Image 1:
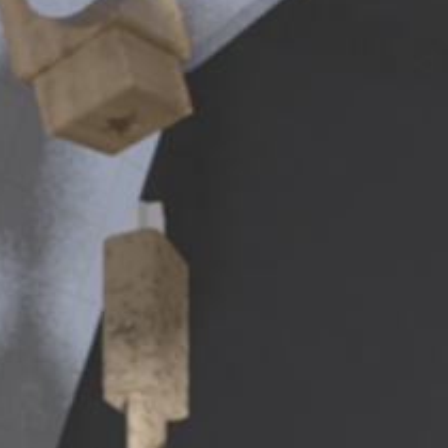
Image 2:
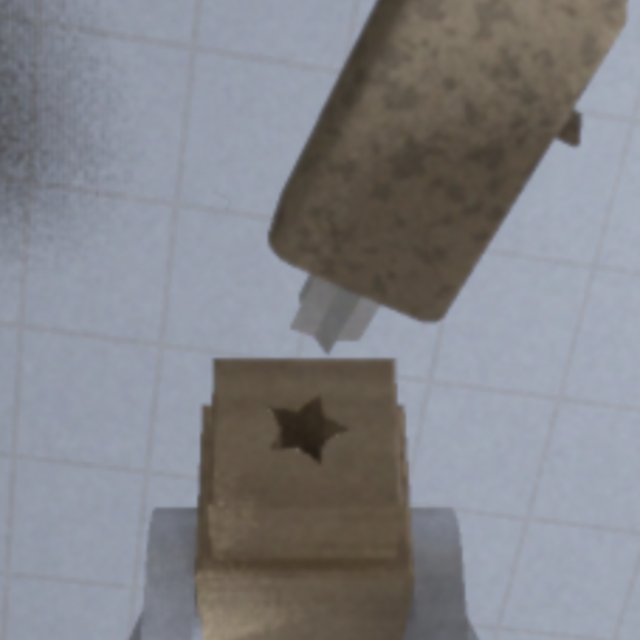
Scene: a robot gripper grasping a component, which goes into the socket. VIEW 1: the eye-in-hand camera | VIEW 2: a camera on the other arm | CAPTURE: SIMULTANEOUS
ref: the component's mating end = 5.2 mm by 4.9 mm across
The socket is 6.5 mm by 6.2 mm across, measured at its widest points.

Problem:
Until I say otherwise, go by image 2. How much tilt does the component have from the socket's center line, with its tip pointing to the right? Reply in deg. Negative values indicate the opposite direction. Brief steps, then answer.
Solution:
Tip at (322, 326)
20 mm back along its center line: (457, 82)
If it were straight, that would be at (331, 76)
The difference has a component of 128.7 px to the right
At about 18.54 px/mm, that's 128.7 / 18.54 = 6.9 mm
Its back end leans asin(6.9 / 20) = 20° that way, so its tip points to the left
Answer: -20
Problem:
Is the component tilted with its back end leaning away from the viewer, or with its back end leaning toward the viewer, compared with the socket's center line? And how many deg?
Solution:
away, 4°
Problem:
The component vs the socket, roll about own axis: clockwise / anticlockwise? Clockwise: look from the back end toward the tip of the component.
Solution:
clockwise
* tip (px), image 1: (145, 210)
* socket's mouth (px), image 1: (121, 124)
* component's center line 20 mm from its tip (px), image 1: (146, 347)
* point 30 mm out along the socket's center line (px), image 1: (180, 337)
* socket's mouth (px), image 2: (305, 427)
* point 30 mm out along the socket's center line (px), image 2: (310, 109)
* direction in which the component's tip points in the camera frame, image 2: [-0.35, 0.51, 0.79]
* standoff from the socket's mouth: 12.7 mm
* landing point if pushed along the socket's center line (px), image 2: (318, 435)
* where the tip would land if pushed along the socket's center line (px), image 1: (121, 120)
